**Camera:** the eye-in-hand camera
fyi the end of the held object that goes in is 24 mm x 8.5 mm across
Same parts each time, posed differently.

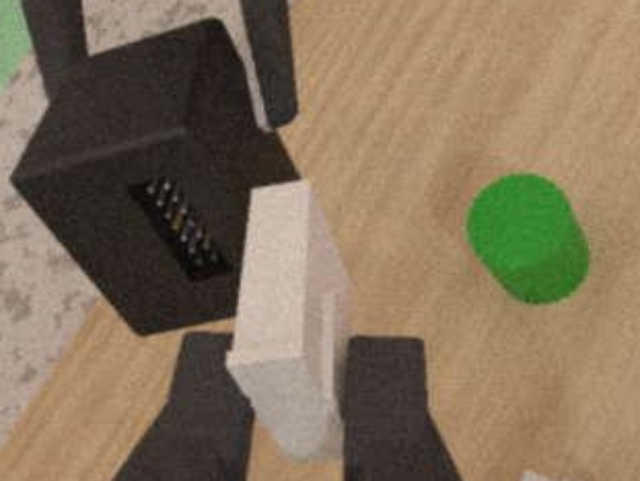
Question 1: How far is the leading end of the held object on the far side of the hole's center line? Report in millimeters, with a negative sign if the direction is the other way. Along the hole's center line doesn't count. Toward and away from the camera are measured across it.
-14.8
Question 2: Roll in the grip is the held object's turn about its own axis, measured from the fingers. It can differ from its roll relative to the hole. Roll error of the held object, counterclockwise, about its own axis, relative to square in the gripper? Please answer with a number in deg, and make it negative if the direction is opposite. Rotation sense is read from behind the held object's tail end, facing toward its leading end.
+14
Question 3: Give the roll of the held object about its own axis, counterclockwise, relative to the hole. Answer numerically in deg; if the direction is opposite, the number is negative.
-5
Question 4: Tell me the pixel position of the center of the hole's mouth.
(182, 231)
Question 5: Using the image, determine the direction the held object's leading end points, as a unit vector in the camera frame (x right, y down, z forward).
[0.00, -0.72, 0.70]

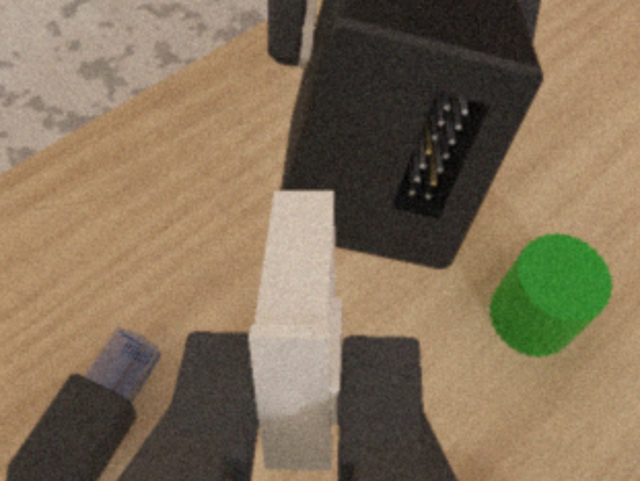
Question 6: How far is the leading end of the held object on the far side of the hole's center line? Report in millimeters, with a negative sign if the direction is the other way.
+6.1
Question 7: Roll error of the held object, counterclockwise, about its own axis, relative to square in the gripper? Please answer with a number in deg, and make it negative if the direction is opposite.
+1
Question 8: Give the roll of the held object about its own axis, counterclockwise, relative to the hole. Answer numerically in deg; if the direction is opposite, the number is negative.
+15
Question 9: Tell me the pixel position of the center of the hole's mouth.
(437, 159)
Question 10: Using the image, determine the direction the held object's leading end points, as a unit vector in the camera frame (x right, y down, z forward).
[0.02, -0.60, 0.80]

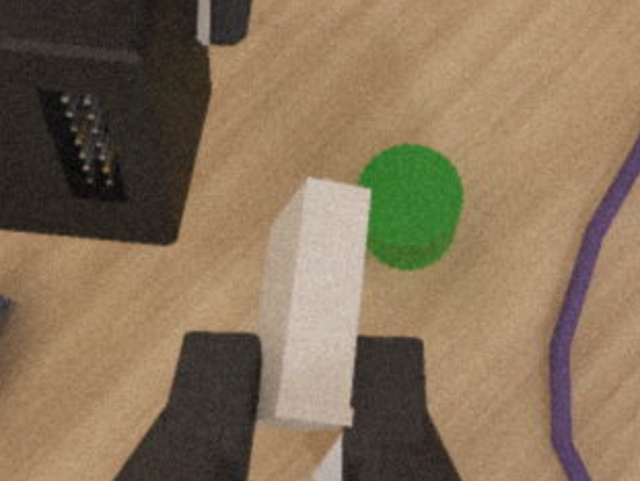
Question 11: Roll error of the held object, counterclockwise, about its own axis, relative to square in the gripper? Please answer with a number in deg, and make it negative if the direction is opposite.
-17
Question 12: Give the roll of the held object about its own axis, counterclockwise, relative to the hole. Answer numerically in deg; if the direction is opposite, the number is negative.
-14
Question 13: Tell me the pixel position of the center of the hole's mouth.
(86, 151)
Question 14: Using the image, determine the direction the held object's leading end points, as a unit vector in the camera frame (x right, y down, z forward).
[0.10, -0.94, 0.33]

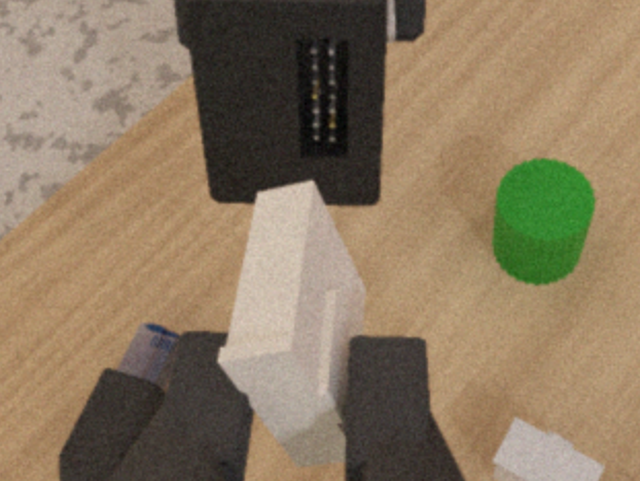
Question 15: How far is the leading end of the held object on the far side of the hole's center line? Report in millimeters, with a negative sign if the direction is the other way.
+6.2
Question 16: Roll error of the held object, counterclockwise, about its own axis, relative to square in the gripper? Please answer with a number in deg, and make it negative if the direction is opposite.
+19
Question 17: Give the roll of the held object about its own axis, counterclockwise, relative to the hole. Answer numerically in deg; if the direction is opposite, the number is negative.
+19
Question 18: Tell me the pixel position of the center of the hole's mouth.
(323, 101)
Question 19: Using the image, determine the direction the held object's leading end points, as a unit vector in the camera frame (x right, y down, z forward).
[0.06, -0.69, 0.72]

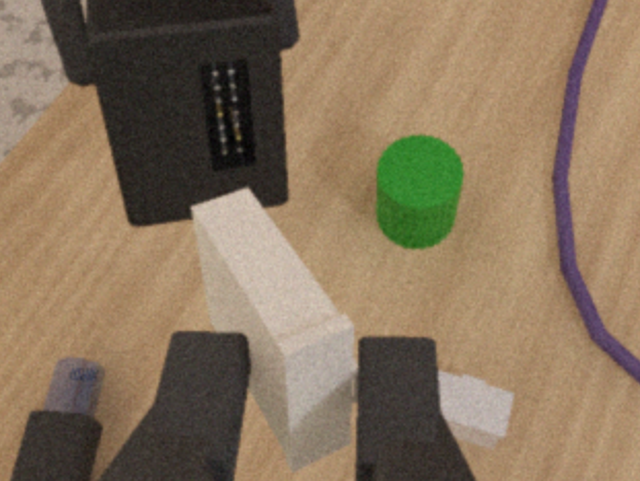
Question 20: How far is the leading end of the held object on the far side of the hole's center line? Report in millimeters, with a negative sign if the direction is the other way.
-2.0
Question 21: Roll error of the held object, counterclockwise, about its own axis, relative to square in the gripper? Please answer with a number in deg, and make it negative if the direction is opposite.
-1
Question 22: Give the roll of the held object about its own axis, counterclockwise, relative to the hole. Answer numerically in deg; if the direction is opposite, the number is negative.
0
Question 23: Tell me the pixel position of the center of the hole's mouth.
(229, 117)
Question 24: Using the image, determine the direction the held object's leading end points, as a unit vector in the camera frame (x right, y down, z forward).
[-0.49, -0.58, 0.65]

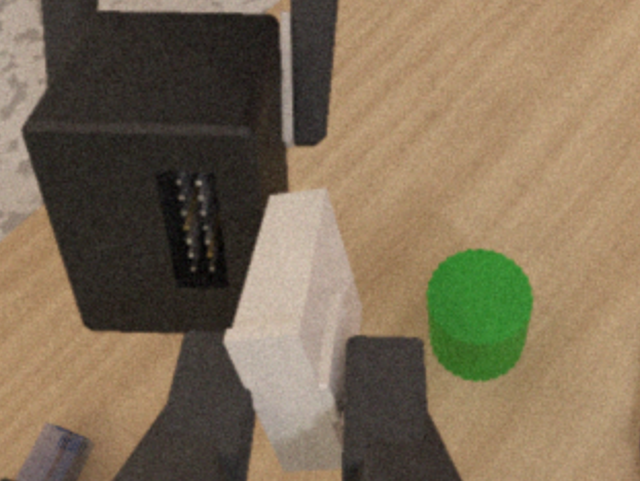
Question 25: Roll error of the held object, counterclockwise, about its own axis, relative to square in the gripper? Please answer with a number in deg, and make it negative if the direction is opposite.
+14
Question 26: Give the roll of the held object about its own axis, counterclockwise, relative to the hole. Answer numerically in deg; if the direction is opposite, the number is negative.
+14
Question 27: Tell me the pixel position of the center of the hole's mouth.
(194, 234)
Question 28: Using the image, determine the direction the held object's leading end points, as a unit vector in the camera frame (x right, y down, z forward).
[0.09, -0.60, 0.79]

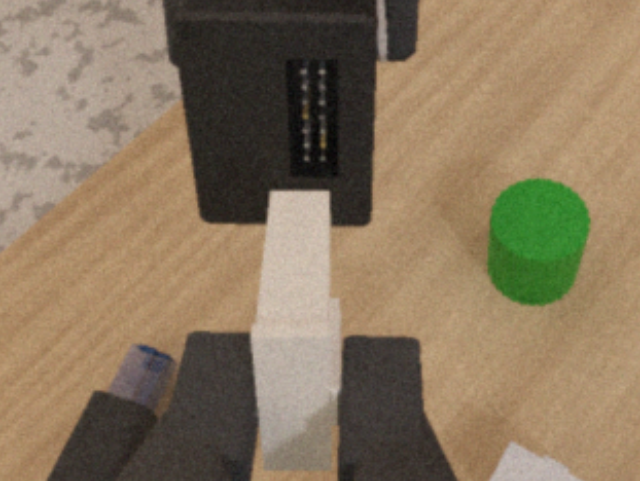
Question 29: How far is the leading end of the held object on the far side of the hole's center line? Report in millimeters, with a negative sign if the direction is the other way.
+7.3
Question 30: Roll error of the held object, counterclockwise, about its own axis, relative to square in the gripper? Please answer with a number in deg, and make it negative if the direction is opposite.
0
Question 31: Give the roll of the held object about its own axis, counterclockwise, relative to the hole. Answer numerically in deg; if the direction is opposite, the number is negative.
0
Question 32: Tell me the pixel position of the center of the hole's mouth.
(313, 121)
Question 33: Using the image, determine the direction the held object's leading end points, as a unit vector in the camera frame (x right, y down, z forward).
[-0.01, -0.60, 0.80]

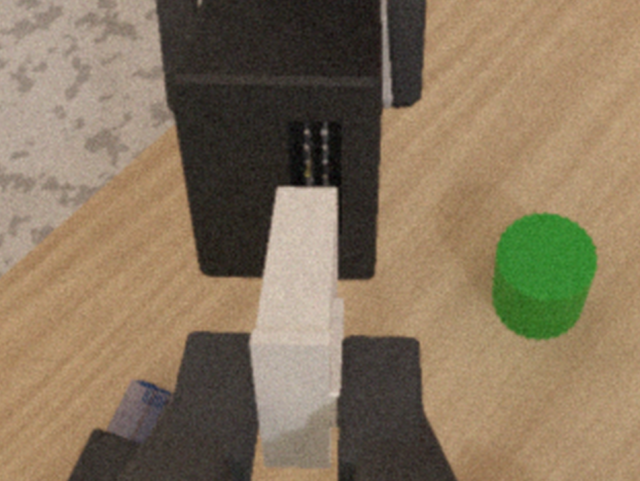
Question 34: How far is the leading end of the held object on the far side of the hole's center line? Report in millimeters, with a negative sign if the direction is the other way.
0.0
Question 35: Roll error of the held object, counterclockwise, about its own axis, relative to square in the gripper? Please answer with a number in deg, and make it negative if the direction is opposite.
0
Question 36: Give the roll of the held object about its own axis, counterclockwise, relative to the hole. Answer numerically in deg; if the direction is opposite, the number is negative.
0
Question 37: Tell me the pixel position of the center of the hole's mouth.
(315, 181)
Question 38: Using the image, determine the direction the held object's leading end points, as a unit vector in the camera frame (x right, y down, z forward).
[0.03, -0.64, 0.77]
